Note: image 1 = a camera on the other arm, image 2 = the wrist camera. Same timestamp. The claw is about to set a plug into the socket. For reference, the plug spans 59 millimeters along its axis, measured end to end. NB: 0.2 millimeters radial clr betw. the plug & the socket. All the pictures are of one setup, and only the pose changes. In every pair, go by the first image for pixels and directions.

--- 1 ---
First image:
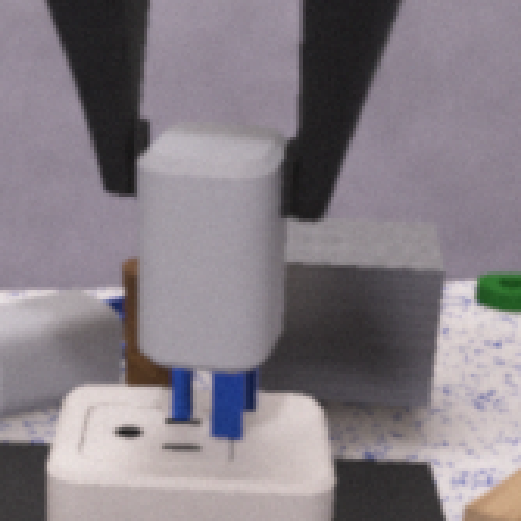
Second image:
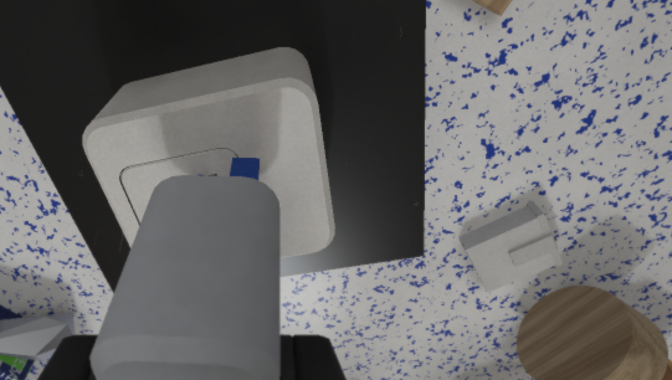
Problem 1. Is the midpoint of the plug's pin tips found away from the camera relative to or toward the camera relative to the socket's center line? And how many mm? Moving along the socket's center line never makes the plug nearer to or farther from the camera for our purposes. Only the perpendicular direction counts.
5.5 mm away
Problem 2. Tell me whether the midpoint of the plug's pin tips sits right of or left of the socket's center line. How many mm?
10.6 mm right
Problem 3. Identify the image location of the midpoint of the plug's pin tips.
(209, 420)
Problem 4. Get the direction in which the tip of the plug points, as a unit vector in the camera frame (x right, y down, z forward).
[0.03, 0.88, 0.47]

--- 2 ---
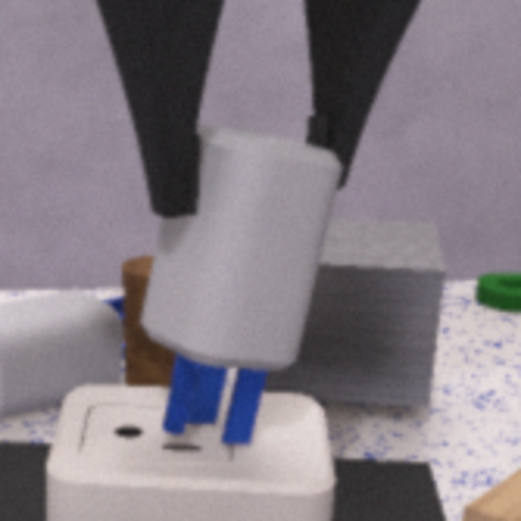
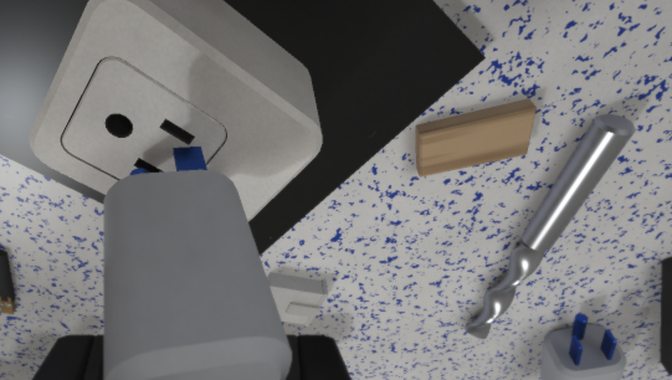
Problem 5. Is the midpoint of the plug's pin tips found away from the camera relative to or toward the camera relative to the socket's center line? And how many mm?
3.8 mm toward
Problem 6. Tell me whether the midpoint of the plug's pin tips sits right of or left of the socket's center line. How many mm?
8.0 mm right
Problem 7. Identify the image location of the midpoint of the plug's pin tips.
(197, 432)
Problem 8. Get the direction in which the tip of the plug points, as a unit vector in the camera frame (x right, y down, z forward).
[-0.18, 0.95, 0.27]
